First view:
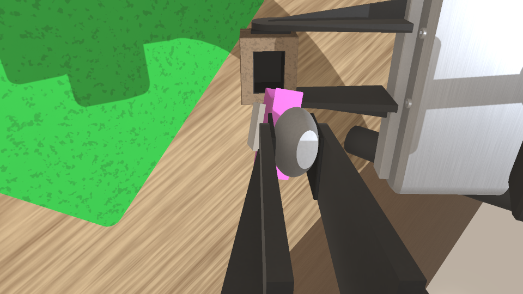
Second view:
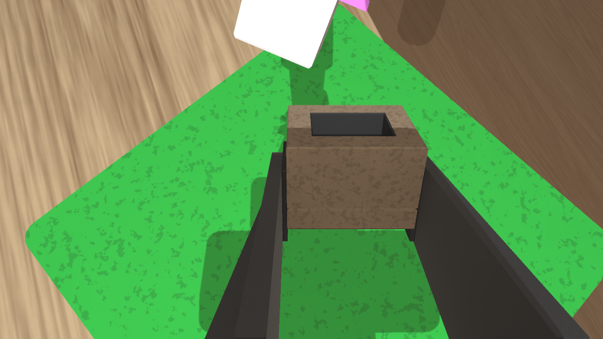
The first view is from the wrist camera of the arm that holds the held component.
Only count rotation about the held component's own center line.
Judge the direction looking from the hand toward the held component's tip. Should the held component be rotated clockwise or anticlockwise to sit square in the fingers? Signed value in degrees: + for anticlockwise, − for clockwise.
+9
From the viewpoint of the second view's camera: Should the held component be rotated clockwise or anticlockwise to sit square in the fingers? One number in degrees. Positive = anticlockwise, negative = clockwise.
+9
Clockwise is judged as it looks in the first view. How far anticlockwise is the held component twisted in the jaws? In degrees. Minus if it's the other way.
-9
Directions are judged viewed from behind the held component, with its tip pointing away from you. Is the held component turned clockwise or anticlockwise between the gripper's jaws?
Clockwise
